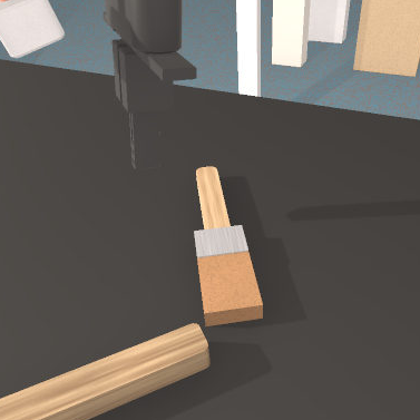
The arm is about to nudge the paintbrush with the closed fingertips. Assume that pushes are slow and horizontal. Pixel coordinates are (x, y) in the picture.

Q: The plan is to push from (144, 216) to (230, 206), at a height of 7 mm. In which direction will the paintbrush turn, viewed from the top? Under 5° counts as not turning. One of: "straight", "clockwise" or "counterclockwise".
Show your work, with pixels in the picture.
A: In the picture, it goes mostly right.
The center of mass is at (219, 238).
The push's line passes above the center of mass.
Pushing right, above the center of mass, turns it clockwise.
Answer: clockwise
